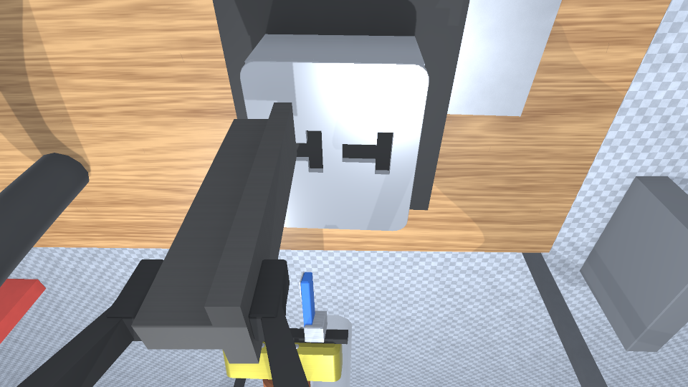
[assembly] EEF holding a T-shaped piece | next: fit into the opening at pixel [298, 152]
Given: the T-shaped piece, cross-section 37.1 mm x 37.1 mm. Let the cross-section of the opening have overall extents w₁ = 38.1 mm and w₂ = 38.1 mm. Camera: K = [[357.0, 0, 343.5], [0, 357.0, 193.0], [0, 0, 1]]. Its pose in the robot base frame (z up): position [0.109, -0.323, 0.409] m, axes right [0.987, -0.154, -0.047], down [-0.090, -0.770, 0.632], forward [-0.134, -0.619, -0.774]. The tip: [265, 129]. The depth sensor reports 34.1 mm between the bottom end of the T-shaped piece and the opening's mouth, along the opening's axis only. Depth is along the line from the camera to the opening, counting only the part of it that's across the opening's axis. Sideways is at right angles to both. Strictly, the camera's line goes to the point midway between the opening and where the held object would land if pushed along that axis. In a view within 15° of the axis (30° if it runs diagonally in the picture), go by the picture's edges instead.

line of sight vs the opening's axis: 34°
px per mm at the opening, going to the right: 1.3
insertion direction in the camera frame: [0.05, -0.63, 0.77]
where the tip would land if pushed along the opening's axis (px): [275, 106]
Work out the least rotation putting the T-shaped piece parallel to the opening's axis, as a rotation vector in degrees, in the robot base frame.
[-1, -3, 0]
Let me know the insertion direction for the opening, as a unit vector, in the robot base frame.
[0.00, 0.00, -1.00]
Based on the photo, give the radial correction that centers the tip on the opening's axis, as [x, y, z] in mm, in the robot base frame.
[6.6, -39.6, 0.0]
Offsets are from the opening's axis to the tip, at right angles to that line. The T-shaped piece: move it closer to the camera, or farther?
Farther
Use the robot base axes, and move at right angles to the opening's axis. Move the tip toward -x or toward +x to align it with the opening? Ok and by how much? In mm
+x, 6.6 mm
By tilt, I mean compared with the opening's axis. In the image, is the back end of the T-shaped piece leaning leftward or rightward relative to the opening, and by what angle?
Rightward, 3°
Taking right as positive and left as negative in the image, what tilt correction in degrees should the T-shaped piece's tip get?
3°
